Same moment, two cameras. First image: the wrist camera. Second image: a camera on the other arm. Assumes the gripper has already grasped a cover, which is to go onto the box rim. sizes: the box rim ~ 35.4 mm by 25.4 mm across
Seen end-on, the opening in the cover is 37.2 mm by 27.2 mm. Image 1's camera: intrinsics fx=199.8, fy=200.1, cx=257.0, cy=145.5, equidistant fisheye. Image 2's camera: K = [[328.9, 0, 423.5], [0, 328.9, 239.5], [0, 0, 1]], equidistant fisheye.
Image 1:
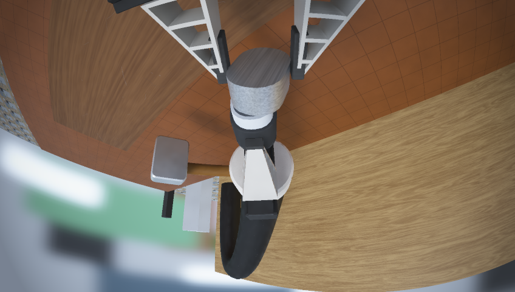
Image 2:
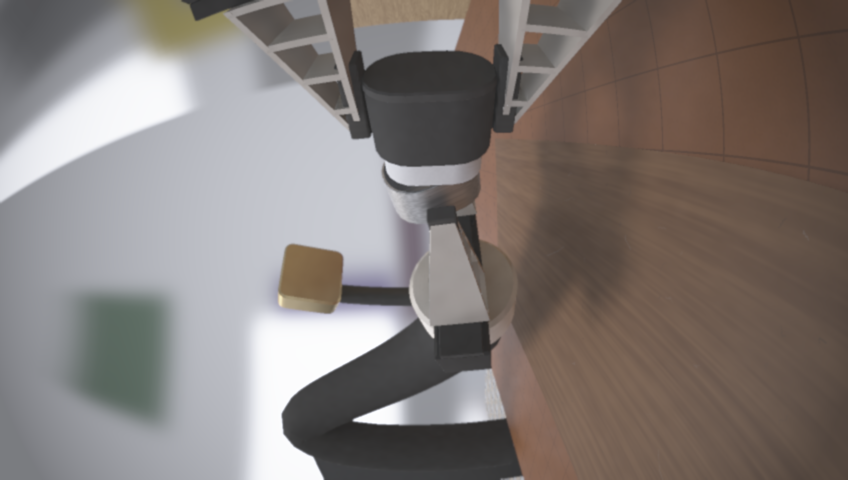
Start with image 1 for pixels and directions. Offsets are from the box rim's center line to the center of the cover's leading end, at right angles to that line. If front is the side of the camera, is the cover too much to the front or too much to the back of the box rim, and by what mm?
Too much to the front, 2.2 mm.
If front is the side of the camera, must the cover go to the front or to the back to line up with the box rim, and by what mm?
To the back, 2.2 mm.
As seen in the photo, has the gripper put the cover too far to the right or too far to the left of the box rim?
It has put it too far to the right.
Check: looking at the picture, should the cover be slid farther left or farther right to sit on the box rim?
Farther left
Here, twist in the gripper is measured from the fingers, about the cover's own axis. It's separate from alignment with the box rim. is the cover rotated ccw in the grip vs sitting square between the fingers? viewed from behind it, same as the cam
no
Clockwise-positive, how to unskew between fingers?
-22°
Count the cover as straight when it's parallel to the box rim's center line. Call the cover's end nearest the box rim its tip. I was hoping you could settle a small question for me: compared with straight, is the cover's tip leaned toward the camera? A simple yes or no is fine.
Yes
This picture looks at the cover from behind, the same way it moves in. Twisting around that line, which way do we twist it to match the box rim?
Counterclockwise.
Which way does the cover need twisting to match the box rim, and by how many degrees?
Counterclockwise, 22°
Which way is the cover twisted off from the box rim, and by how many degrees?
Clockwise, 22°
